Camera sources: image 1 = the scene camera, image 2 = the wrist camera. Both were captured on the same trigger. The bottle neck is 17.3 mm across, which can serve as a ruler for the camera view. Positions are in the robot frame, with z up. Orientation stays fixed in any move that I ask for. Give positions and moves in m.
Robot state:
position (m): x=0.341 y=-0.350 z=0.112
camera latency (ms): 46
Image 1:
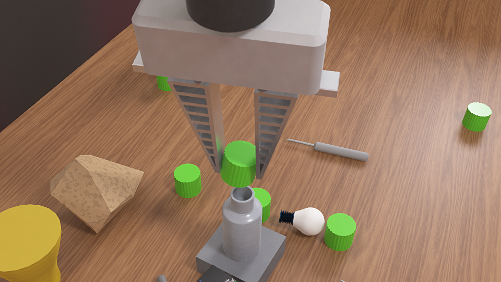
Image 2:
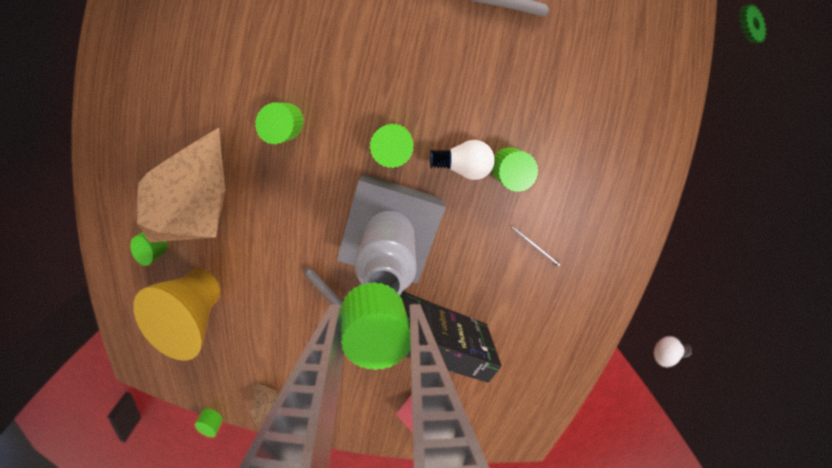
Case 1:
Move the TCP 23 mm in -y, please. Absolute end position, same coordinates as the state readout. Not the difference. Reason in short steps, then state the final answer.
Now at x=0.341 y=-0.350 z=0.112
Move by x=0.000 y=-0.023 z=0.000
x: 0.341 + 0.000 = 0.341
y: -0.350 - 0.023 = -0.373
z: 0.112 + 0.000 = 0.112
Final answer: x=0.341 y=-0.373 z=0.112
